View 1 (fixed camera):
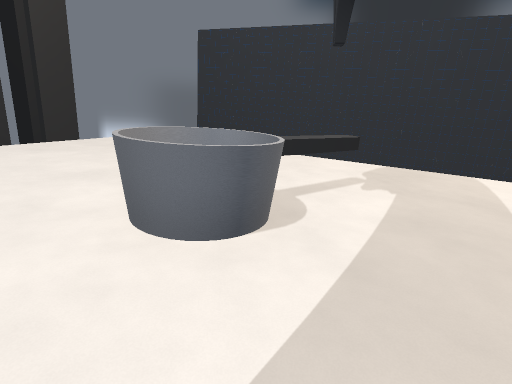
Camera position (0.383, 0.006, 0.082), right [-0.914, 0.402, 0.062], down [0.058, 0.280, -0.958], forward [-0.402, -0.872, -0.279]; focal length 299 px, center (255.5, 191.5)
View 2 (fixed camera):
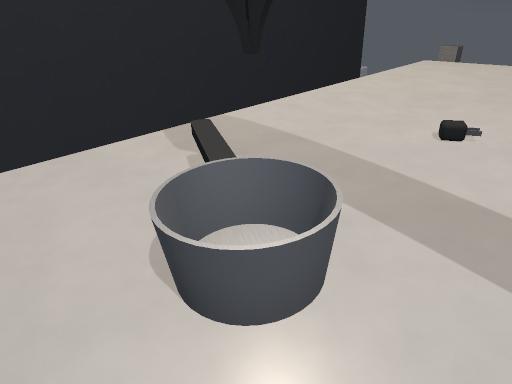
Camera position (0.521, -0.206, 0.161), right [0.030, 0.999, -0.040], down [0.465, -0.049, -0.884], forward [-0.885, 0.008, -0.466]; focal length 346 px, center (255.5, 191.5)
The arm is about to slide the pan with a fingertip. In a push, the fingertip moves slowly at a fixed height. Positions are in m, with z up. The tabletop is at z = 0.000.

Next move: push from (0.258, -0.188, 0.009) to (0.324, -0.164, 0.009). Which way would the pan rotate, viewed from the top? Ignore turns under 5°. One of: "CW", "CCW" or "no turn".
CW
